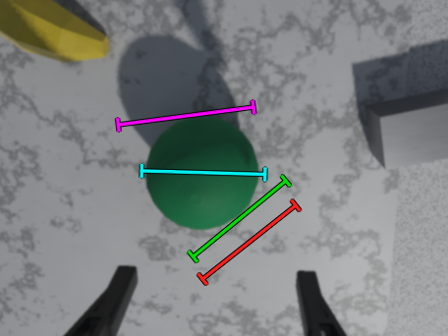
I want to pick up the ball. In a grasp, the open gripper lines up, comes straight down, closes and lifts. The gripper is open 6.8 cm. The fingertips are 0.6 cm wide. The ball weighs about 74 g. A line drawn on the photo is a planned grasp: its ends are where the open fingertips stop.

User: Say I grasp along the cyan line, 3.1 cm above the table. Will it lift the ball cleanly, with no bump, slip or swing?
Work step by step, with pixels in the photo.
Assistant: Open fingertips: (141, 170) and (265, 174)
Way in: clear.
The fingers overlap it by 3.0 cm from their tips.
Width at the pads: 6.1 cm
Once gripped, the pads press on it head-on.
Weight: about 74 g
Center of mass: (203, 171), 0.1 cm horizontally from the middle of where it's gripped
The pads can hold that.
Answer: Yes.
